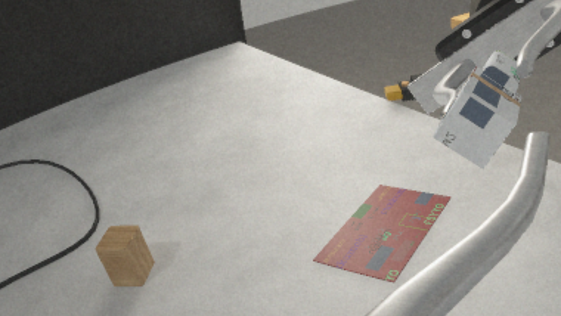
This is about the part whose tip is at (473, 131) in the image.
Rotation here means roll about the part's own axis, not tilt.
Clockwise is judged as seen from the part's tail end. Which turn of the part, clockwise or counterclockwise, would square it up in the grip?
counterclockwise

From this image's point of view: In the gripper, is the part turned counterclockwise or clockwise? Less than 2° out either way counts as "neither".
counterclockwise

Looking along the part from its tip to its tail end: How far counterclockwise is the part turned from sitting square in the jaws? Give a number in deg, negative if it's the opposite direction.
21

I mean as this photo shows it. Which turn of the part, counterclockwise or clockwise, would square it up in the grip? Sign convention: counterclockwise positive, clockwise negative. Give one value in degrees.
-21

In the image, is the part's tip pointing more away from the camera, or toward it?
toward
